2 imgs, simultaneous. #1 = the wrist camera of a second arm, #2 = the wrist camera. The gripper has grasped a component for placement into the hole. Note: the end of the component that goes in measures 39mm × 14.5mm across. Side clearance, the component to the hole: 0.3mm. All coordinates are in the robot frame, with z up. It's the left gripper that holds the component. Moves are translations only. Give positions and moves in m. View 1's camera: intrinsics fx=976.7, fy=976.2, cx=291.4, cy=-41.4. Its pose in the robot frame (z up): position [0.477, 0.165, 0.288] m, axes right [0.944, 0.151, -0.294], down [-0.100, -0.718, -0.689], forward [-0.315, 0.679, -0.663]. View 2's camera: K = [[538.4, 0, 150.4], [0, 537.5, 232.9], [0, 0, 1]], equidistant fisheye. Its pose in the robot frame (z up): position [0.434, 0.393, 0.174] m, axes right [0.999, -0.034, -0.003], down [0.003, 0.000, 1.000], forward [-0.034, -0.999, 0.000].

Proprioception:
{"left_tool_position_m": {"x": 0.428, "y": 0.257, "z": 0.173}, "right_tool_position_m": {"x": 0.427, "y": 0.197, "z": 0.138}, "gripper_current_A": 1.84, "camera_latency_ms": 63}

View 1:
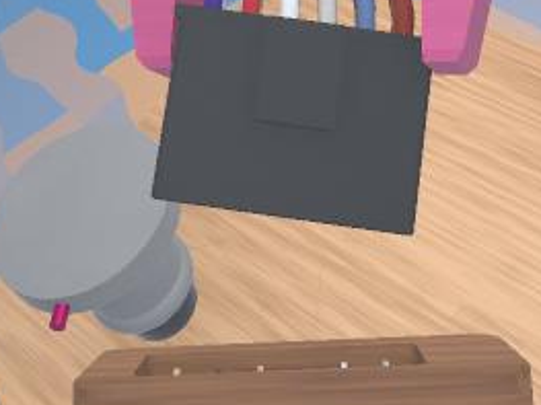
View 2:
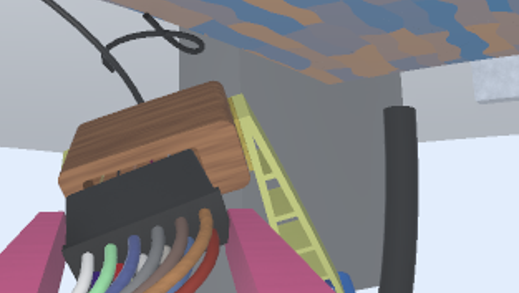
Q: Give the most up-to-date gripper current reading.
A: 1.84 A
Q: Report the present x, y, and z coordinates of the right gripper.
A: {"x": 0.427, "y": 0.197, "z": 0.138}
